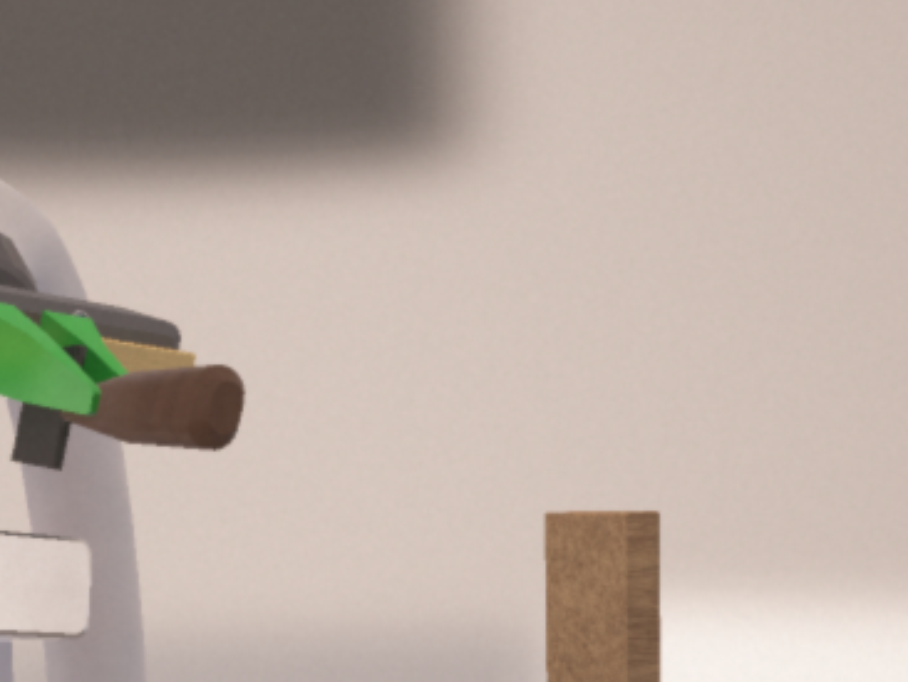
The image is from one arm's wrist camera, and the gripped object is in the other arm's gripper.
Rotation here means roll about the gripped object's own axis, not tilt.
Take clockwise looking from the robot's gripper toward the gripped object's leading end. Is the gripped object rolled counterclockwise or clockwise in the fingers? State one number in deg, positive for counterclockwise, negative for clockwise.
6
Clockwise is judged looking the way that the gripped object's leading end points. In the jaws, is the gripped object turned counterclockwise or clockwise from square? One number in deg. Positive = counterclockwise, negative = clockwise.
6
